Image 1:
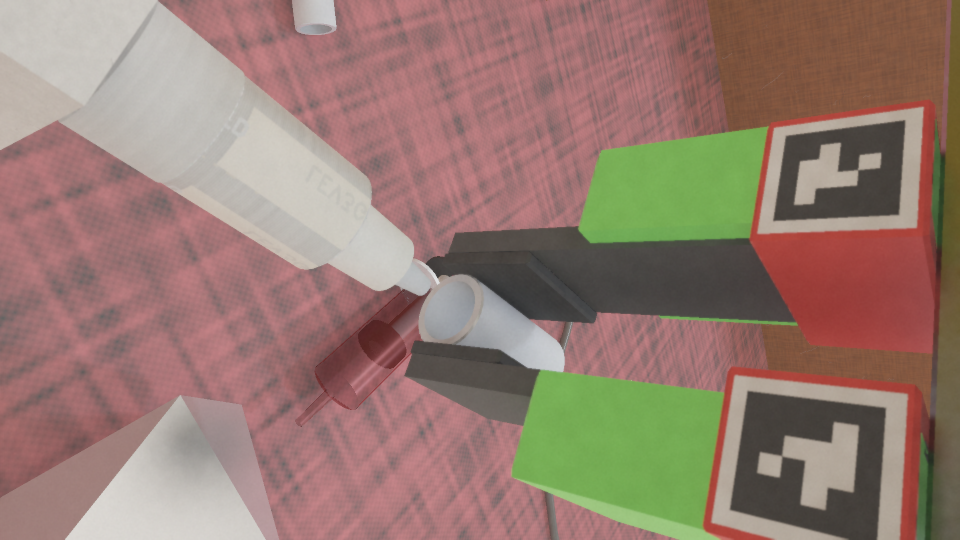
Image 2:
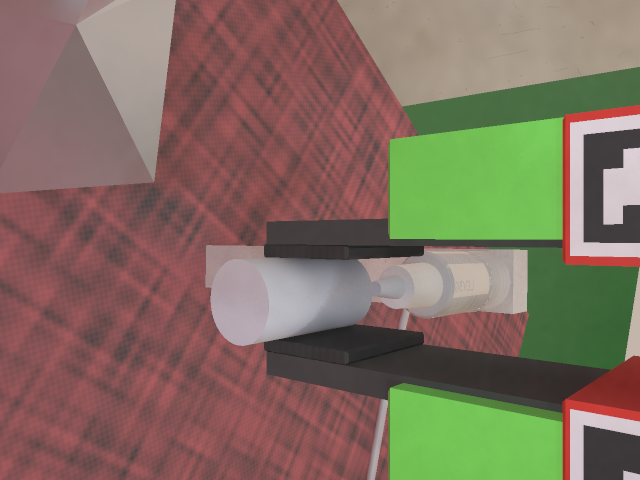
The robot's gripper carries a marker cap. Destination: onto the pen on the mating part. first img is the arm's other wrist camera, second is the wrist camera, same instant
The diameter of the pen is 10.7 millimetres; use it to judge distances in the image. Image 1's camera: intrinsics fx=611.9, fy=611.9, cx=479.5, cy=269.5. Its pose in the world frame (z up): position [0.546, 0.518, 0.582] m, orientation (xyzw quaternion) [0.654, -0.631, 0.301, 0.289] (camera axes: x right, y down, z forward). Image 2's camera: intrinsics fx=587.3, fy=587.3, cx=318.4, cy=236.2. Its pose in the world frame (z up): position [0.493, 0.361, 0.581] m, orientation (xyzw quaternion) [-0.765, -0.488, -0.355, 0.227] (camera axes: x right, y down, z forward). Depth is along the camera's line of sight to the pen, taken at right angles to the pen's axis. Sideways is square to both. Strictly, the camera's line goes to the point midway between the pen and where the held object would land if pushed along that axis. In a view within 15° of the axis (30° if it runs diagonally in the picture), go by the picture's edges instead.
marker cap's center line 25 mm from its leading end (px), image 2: (253, 300)
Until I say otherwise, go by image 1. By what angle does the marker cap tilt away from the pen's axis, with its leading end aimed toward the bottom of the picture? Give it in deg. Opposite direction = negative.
1
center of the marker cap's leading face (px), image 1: (449, 309)
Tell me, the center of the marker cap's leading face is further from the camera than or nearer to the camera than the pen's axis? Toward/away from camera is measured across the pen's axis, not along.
further
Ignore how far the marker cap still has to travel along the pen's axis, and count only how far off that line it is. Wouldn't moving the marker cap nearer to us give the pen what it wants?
Yes
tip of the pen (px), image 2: (374, 288)
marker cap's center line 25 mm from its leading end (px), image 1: (525, 361)
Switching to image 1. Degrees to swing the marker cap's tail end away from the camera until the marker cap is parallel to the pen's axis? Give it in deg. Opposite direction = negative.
-1
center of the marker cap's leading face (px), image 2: (344, 290)
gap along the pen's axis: 8.7 mm
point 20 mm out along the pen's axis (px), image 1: (492, 336)
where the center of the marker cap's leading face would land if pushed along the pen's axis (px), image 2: (369, 288)
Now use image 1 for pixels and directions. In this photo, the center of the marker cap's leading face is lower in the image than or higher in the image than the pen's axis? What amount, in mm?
lower, 0.6 mm
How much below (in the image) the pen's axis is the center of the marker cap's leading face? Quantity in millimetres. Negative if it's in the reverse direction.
0.6
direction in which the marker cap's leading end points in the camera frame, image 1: [-0.58, -0.46, -0.68]
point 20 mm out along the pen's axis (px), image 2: (313, 293)
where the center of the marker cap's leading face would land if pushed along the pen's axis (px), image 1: (416, 286)
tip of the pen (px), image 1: (423, 286)
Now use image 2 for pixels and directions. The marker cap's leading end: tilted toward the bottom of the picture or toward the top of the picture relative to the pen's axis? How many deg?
up, 1°
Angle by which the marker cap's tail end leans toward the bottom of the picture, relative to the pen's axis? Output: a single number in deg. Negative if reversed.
1
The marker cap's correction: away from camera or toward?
Toward the camera.
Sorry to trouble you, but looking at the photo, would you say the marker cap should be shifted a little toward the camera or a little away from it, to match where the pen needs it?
toward
